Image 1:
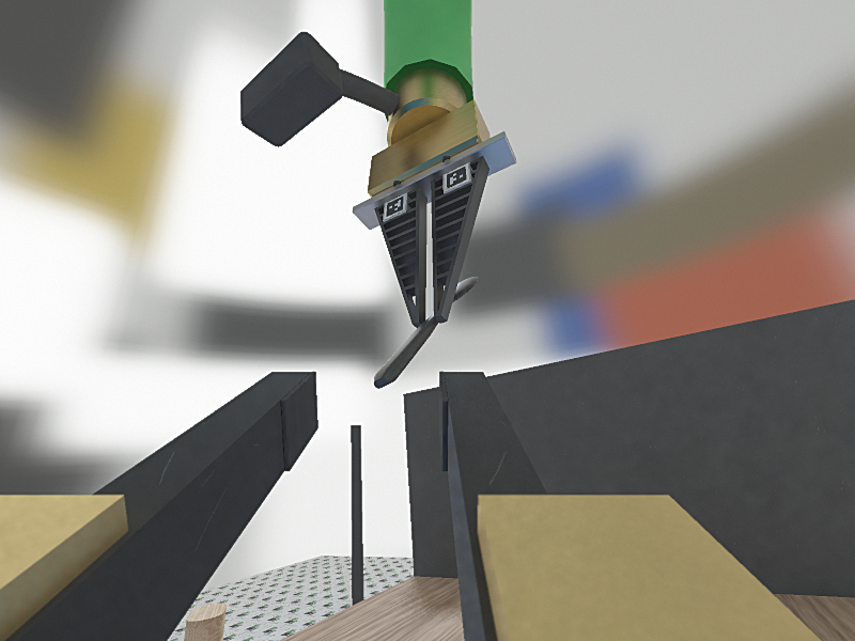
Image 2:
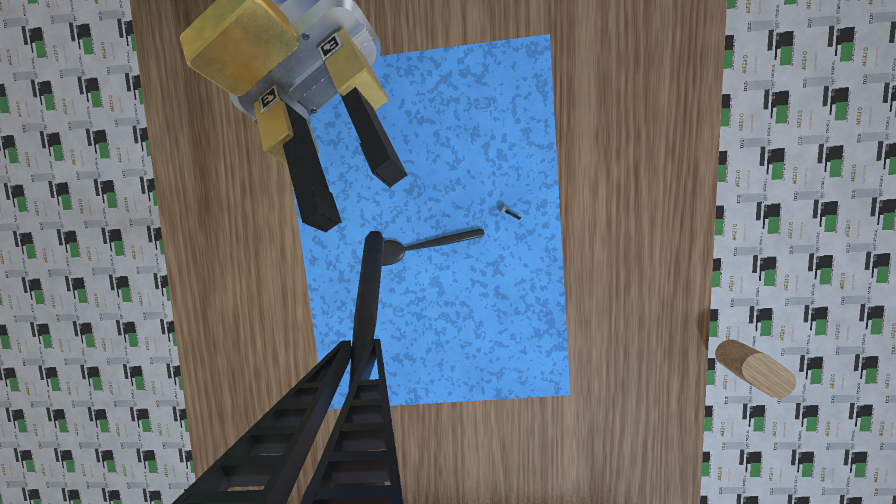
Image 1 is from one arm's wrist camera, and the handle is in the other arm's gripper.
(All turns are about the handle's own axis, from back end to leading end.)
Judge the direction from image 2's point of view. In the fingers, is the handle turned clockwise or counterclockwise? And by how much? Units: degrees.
clockwise, 10°
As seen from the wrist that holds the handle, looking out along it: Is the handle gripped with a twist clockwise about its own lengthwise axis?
yes
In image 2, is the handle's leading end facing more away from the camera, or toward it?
away
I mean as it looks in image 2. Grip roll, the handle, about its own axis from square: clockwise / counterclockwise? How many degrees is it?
clockwise, 10°
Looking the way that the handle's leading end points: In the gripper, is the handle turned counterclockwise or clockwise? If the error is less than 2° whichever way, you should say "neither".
clockwise
